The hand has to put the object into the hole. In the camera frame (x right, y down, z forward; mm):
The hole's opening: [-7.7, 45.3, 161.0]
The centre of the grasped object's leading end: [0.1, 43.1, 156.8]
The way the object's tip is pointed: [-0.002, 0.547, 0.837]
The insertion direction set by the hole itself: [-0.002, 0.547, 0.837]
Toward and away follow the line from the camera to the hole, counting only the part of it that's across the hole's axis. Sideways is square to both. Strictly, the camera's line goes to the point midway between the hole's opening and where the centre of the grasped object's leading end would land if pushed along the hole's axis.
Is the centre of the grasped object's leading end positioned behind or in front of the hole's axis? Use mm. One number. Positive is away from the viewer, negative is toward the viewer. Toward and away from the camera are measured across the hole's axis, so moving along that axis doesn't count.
-1
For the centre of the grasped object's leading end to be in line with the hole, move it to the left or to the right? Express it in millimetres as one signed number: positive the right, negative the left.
-8
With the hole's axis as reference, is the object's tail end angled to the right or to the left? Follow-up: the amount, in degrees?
0°
